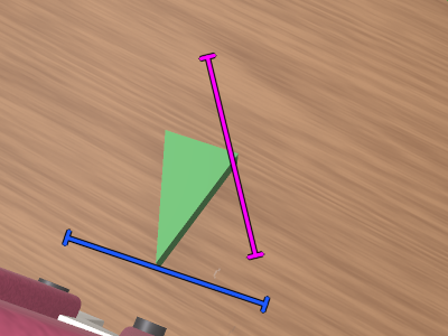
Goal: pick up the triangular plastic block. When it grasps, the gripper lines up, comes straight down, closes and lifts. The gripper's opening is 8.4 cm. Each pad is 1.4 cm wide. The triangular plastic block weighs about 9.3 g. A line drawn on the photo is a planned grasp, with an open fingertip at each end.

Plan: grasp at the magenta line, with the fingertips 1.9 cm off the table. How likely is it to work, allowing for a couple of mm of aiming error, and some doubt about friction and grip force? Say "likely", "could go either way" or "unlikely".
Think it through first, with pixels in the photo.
Open fingertips: [207, 57] and [255, 255]
Way in: clear.
Between the pads: nothing. They close 0.6 cm short of it.
Answer: unlikely
